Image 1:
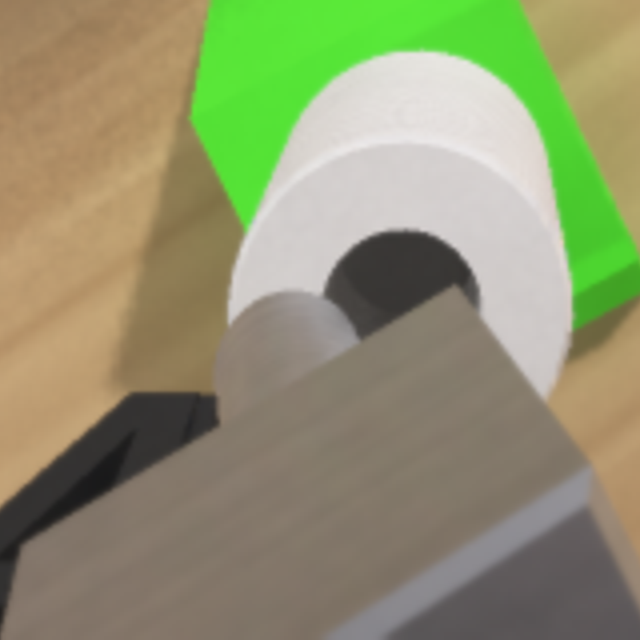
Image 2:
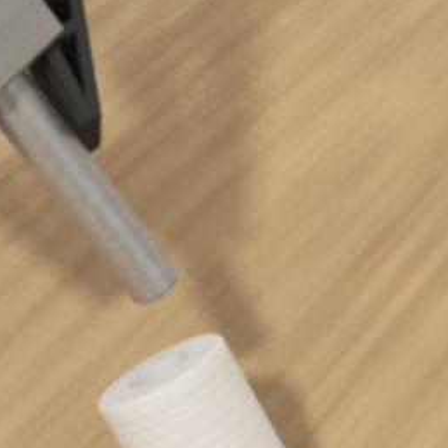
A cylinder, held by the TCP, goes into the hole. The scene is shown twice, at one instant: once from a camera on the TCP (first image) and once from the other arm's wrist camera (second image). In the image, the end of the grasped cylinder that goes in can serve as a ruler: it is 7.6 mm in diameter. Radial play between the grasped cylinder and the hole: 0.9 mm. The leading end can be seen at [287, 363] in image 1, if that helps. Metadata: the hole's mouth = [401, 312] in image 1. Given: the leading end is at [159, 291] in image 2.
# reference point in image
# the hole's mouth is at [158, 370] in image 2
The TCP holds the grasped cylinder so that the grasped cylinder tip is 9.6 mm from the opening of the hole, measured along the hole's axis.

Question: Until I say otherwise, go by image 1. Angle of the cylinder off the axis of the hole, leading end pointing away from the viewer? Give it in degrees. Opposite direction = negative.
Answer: 7
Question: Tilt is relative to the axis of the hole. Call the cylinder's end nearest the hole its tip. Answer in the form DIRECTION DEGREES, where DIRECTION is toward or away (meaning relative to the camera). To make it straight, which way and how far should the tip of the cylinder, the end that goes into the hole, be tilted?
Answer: toward 7
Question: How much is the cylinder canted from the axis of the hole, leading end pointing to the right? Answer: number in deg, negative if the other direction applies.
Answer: -7
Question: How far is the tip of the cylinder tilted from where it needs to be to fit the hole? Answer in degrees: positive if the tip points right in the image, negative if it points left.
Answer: -7°
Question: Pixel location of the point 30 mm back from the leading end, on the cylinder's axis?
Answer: [335, 555]
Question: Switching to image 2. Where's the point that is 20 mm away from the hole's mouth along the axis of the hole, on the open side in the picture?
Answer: [88, 247]
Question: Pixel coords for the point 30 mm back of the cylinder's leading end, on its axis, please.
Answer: [29, 121]
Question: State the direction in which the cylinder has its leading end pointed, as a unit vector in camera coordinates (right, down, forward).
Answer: [0.58, 0.76, 0.29]
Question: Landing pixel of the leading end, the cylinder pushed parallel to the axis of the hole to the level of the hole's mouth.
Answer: [193, 349]
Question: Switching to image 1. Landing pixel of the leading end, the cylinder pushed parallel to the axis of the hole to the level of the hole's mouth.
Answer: [303, 307]
